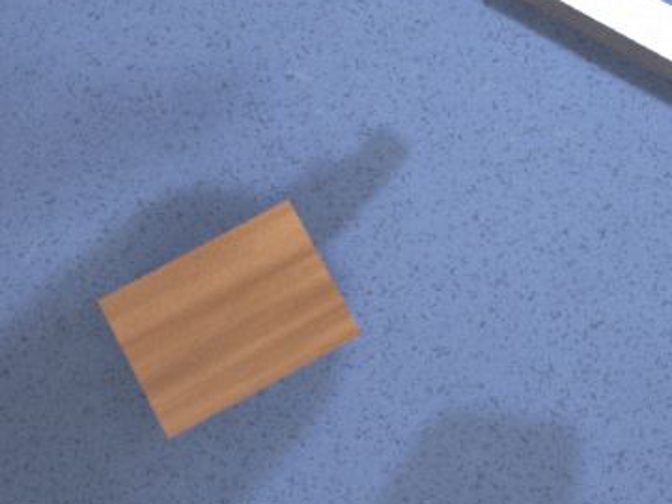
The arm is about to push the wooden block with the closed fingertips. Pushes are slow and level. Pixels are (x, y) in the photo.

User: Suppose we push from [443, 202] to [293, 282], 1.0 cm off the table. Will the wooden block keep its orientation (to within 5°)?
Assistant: Yes.
